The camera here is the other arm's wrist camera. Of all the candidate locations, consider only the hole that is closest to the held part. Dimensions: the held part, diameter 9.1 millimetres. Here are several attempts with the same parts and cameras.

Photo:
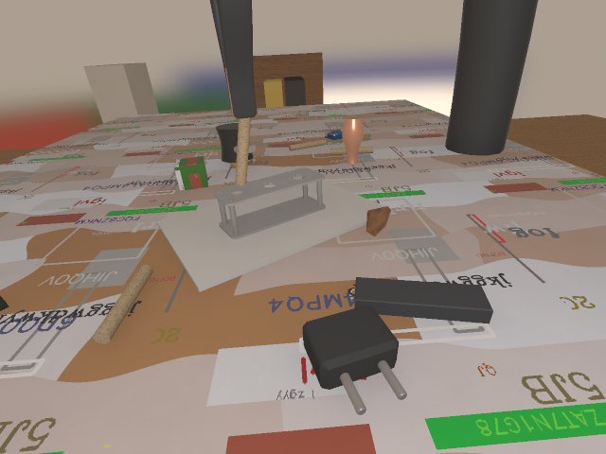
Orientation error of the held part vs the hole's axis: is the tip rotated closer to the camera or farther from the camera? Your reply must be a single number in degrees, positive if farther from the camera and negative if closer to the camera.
-1

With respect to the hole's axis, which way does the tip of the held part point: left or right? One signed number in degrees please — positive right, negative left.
-12
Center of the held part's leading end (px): [240, 183]
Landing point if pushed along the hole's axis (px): [242, 192]
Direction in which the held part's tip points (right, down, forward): [-0.15, 0.89, 0.44]

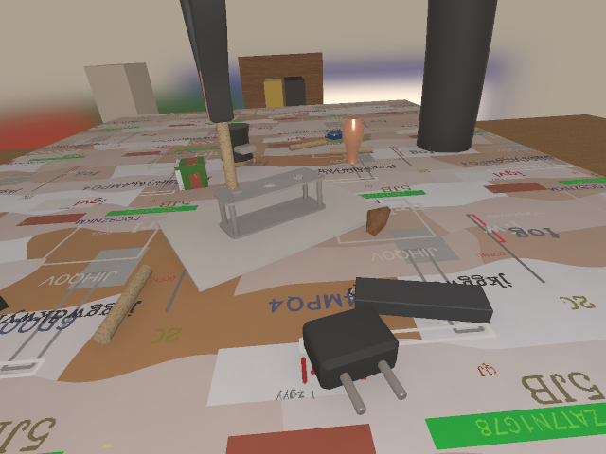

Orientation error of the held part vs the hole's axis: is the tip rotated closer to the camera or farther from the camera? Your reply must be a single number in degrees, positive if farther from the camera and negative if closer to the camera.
0

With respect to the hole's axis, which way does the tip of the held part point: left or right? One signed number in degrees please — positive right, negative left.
0
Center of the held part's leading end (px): [232, 187]
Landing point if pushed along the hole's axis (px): [233, 194]
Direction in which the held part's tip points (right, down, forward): [0.05, 0.87, 0.50]

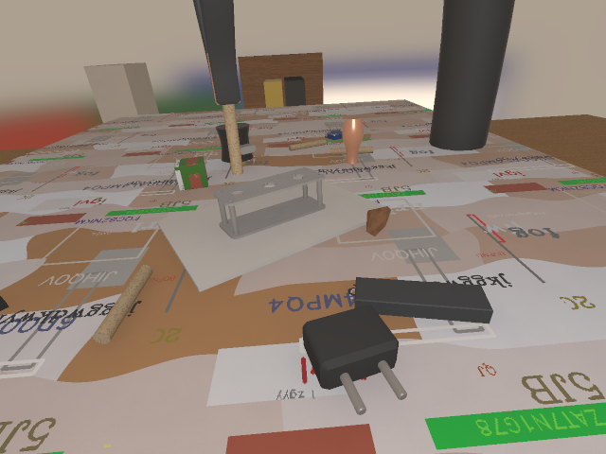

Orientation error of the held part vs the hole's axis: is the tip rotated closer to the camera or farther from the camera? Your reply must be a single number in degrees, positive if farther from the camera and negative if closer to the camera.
-5

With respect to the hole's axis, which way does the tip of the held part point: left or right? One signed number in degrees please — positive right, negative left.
-1
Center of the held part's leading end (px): [237, 173]
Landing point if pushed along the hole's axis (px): [240, 193]
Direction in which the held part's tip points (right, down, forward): [0.05, 0.90, 0.42]

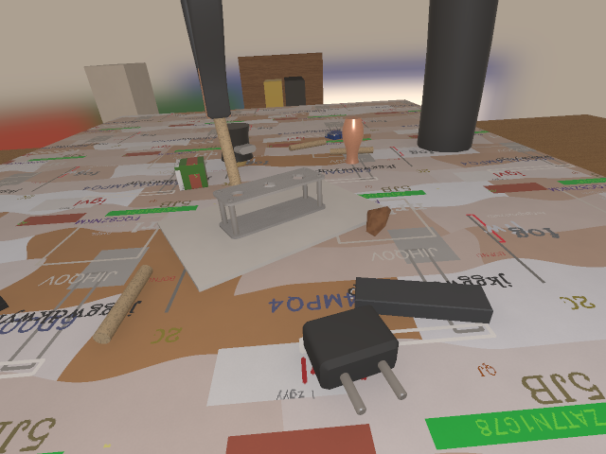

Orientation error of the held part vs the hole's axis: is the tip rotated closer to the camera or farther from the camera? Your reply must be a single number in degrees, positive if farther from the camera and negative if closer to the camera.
-10

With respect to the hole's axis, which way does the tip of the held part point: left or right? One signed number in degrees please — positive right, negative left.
5
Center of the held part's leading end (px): [236, 184]
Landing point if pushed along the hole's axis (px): [237, 193]
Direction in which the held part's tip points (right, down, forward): [0.17, 0.92, 0.36]
